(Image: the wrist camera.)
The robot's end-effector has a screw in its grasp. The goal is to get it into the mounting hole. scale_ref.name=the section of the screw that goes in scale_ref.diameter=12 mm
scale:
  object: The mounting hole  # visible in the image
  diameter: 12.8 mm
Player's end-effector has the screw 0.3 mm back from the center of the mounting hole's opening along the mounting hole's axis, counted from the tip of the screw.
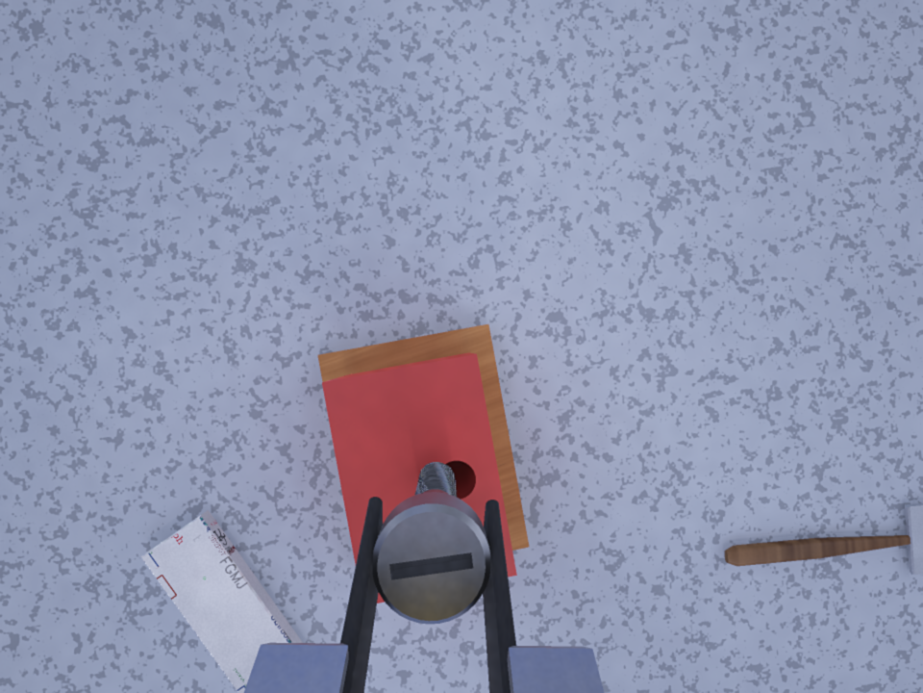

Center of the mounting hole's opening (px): (456, 480)
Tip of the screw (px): (436, 479)
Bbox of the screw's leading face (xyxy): [418, 461, 454, 497]
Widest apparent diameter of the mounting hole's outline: 39 px
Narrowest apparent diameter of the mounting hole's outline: 39 px
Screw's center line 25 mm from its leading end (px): (435, 500)
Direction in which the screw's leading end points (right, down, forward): [-0.04, 0.03, 1.00]
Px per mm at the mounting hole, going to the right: 3.1
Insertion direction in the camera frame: [-0.04, 0.00, 1.00]
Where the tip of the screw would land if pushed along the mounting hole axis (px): (436, 479)
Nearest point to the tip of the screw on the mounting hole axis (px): (456, 480)
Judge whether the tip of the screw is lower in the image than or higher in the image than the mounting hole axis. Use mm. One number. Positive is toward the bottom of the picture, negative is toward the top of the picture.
-0.3
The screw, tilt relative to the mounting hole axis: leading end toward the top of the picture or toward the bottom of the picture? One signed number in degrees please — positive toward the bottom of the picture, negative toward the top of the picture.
1
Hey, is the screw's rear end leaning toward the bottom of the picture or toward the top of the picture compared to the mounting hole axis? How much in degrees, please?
1 deg up
